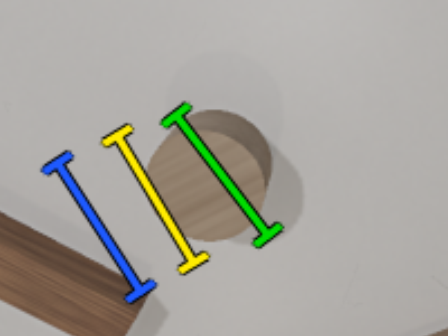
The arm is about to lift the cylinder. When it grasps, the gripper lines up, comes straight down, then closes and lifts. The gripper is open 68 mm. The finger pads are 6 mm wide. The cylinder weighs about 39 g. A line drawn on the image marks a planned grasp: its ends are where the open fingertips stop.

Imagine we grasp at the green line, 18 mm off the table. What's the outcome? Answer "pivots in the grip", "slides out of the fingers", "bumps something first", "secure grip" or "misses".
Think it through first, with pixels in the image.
Open fingertips: (176, 115) and (267, 235)
Way in: clear.
The fingers overlap it by 14 mm from their tips.
Width at the pads: 50 mm
Once gripped, the pads press on it head-on.
Weight: about 39 g
Center of mass: (211, 174), 4 mm horizontally from the middle of where it's gripped
The pads can hold that.
Answer: secure grip
